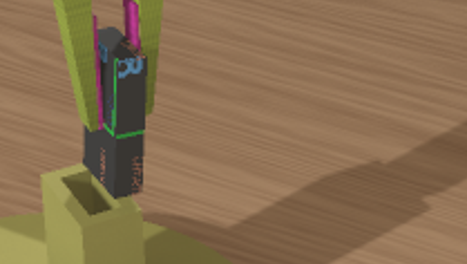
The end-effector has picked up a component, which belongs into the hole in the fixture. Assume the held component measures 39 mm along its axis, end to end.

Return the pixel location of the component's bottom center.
(112, 179)
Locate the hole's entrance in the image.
(90, 192)
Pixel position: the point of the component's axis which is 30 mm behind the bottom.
(115, 75)
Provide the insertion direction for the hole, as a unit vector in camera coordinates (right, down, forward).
[0.05, 0.89, 0.46]
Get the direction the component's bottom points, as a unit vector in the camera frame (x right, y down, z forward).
[-0.03, 0.91, 0.42]
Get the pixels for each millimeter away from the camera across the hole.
2.2
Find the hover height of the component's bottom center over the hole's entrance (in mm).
2 mm
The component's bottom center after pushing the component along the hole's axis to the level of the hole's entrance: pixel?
(112, 186)
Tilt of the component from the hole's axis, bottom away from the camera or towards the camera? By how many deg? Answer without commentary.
towards, 2 degrees
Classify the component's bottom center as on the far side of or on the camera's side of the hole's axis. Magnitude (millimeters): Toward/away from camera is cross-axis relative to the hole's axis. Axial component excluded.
far side, 2 mm
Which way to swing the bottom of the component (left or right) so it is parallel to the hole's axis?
right
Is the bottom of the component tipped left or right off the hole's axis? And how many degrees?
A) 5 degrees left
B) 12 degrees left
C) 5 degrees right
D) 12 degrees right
A
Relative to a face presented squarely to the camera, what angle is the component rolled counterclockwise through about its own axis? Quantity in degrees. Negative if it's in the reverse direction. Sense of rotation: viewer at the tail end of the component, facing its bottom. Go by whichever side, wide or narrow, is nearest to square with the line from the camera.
26
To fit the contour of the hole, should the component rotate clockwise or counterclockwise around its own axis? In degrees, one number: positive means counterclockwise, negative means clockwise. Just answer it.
-1
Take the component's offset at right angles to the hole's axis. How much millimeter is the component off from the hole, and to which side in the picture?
6 mm to the right
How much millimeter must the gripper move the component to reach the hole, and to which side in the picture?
6 mm to the left
